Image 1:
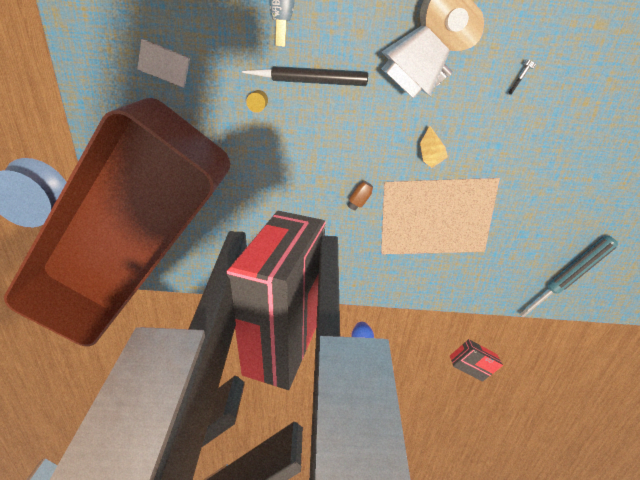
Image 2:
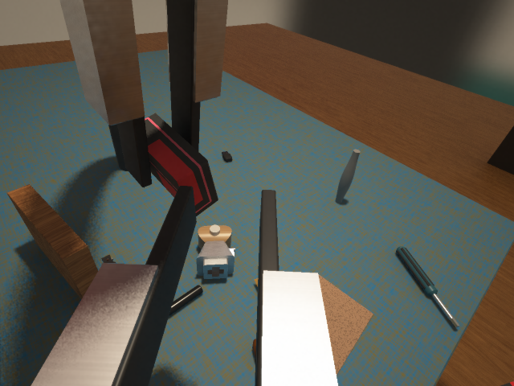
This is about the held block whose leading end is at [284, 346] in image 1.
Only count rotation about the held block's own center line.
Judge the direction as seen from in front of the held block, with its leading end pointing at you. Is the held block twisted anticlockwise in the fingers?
yes
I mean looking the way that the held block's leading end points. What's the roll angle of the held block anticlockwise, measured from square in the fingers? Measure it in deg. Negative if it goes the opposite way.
-16
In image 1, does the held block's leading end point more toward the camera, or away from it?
away
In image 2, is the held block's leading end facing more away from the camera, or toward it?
toward
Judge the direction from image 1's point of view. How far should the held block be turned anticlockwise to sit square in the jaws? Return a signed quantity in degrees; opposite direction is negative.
16
